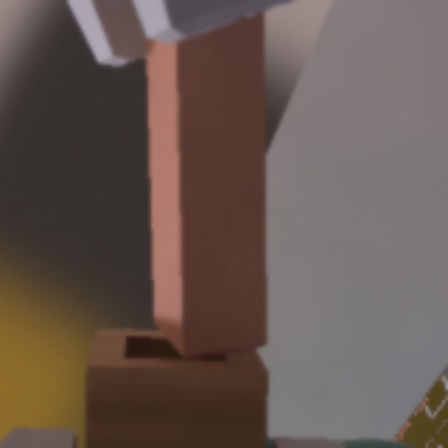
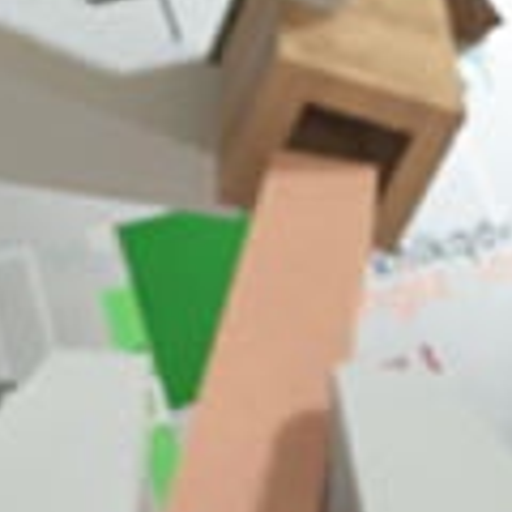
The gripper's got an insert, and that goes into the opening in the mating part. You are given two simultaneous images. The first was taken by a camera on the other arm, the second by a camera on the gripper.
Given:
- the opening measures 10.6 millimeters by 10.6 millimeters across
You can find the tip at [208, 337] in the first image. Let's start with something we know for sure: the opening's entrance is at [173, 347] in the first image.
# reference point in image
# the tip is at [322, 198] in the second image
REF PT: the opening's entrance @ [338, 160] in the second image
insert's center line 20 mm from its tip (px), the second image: [289, 345]
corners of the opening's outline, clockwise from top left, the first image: [126, 335], [218, 338], [227, 361], [123, 357]
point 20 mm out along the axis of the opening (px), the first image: [176, 163]
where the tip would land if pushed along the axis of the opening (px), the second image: [322, 189]
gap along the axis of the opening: 1 mm
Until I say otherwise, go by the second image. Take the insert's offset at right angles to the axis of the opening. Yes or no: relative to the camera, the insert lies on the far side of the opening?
Yes
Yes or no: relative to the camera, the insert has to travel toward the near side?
Yes
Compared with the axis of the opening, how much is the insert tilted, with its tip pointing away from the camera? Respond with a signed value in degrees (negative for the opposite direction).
7
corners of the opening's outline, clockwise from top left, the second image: [304, 99], [416, 133], [371, 218], [264, 185]
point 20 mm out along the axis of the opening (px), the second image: [353, 327]
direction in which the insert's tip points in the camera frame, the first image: [0.04, 0.99, 0.14]
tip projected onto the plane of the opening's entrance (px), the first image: [208, 349]
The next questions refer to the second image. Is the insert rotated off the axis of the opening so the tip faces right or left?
right
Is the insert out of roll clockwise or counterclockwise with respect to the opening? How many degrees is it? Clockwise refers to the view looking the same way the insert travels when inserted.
18° counterclockwise
